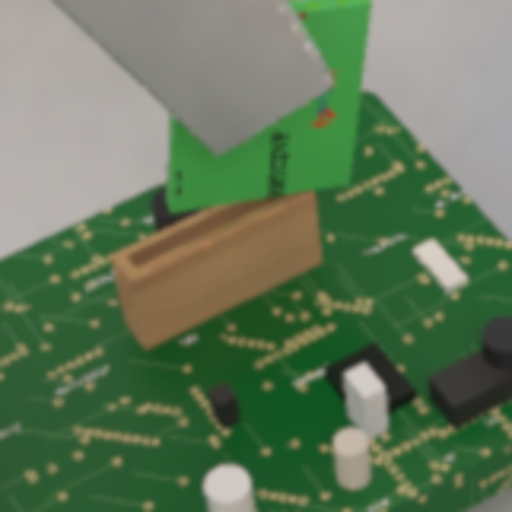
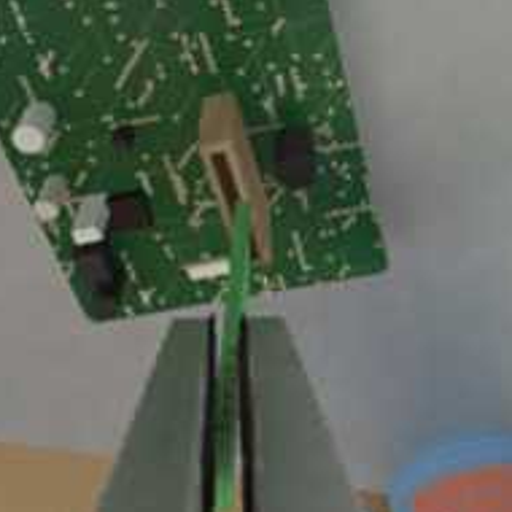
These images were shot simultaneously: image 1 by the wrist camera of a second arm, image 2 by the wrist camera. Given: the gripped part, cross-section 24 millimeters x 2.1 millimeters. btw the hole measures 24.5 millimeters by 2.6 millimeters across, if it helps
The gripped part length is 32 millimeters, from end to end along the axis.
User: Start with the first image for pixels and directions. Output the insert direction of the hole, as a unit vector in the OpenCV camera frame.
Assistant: [0.04, 0.56, 0.83]
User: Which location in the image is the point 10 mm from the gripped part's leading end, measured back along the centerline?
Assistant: [262, 139]
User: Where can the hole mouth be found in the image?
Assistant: [213, 222]
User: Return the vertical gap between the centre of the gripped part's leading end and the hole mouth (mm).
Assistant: 2 mm
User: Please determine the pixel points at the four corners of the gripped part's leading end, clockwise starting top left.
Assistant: [167, 202], [344, 173], [349, 185], [171, 214]
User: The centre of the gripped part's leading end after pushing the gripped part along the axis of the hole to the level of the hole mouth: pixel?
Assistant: [260, 203]
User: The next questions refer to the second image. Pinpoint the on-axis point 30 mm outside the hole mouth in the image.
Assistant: [231, 390]
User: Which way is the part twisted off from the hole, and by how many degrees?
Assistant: Clockwise, 14.8°
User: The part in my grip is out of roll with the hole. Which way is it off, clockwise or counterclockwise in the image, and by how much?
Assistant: Clockwise, by 14.8°.
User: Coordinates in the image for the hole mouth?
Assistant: [236, 208]
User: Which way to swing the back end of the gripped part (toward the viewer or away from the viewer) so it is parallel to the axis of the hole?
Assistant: Toward
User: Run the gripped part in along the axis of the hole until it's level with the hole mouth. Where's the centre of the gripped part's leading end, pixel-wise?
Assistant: [243, 238]
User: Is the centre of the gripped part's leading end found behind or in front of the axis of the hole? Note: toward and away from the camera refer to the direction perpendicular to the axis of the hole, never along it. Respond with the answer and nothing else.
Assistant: Behind
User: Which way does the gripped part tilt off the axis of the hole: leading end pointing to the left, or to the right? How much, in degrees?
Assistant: Right, 3.9°
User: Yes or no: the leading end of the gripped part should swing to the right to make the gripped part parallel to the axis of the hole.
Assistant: No
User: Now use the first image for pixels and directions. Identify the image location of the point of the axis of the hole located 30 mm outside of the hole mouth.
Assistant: [183, 46]
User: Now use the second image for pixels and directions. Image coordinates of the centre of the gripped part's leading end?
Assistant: [243, 247]
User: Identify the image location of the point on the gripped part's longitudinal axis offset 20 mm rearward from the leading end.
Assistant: [231, 373]
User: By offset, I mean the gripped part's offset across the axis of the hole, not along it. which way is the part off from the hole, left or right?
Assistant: right
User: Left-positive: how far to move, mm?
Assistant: 1 mm
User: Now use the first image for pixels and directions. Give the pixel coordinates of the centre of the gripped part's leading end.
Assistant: [259, 193]
